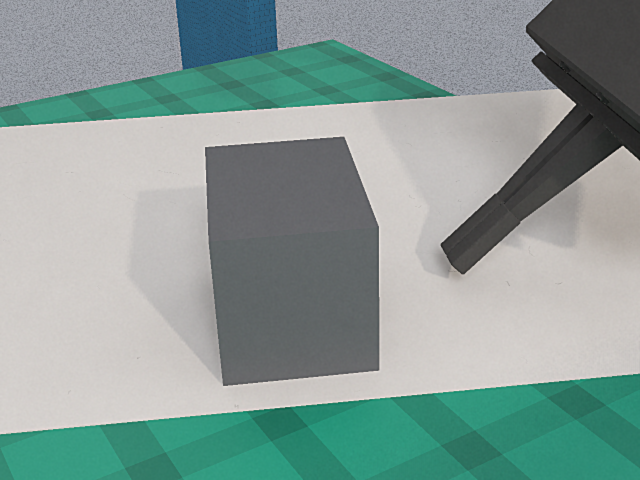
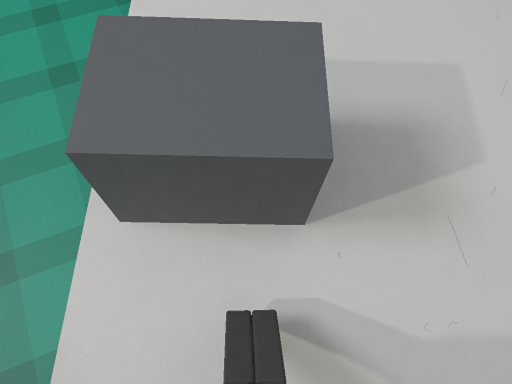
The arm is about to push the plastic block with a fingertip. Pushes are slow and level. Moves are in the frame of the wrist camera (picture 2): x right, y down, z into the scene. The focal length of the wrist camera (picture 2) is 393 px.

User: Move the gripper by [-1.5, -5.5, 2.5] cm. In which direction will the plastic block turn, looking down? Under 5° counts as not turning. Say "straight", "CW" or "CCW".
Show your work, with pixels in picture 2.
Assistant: The push goes from [251, 318] to [214, 161].
In picture 2, it goes mostly up.
The center of mass is at [211, 130]. Projected to the push's height, it's at [214, 155].
The push's line passes through the center of mass.
Pushing up, through the center of mass, slides it with almost no turn.
Answer: straight

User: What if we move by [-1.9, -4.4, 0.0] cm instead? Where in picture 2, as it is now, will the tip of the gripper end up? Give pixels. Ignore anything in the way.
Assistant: [197, 190]
